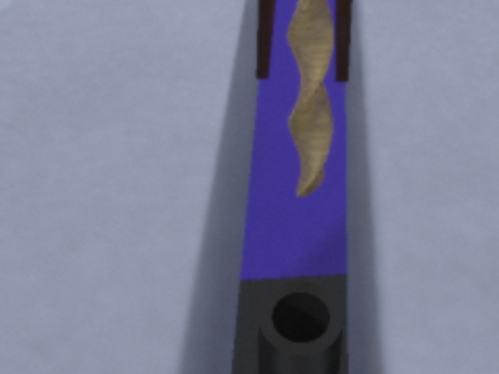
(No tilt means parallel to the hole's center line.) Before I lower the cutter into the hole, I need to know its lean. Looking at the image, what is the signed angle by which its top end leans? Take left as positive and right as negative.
2°
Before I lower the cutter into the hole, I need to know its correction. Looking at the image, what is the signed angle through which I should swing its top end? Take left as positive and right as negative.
-2°
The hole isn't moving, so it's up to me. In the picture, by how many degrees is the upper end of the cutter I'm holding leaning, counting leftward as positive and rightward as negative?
2°
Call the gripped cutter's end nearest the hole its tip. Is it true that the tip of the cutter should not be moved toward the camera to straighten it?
Yes
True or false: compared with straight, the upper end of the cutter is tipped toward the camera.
False
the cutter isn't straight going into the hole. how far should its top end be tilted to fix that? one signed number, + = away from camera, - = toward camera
-2°
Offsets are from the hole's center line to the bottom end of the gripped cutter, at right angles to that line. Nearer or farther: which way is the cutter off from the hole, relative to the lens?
Farther
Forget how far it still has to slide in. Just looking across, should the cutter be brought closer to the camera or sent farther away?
closer
